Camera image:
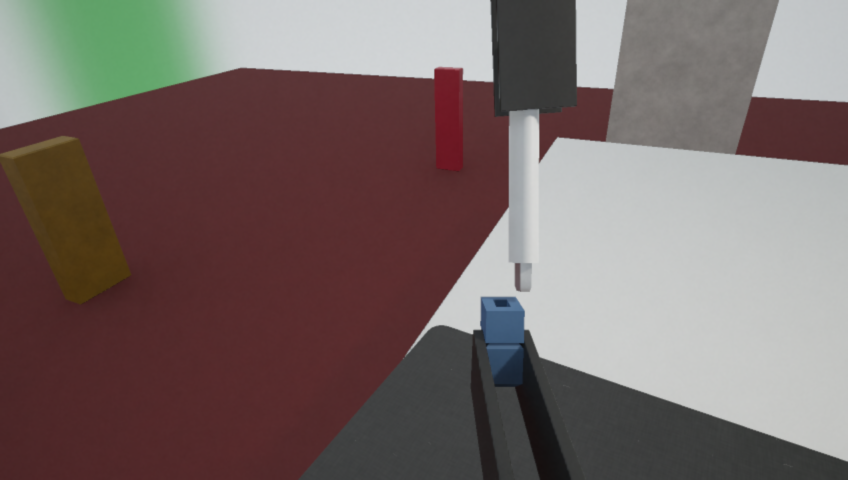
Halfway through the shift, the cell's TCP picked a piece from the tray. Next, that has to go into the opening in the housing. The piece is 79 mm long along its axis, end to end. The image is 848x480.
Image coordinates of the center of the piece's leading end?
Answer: (522, 291)

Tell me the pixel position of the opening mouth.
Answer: (501, 303)

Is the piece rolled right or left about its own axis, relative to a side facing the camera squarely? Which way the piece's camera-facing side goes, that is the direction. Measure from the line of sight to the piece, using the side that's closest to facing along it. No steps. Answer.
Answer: right

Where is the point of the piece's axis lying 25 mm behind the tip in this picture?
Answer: (523, 208)

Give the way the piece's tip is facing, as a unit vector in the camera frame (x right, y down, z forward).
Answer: [-0.01, 1.00, -0.03]

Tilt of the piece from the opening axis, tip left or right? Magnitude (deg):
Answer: 1 degree right

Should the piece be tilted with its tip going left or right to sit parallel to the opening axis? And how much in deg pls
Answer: 1 degree left

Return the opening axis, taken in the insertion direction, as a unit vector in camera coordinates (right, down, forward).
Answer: [0.00, 0.99, 0.17]

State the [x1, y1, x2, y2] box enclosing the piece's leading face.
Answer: [516, 290, 529, 292]

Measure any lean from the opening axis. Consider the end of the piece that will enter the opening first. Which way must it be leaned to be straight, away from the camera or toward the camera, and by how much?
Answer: Away from the camera, 11°

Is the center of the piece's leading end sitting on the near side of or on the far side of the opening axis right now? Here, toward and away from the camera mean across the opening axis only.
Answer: far side

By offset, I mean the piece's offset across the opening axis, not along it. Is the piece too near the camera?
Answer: No

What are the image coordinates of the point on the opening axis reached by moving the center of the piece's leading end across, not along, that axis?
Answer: (502, 292)

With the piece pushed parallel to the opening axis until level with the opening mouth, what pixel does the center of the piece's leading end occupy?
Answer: (522, 301)

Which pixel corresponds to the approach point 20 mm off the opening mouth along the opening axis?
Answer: (503, 237)
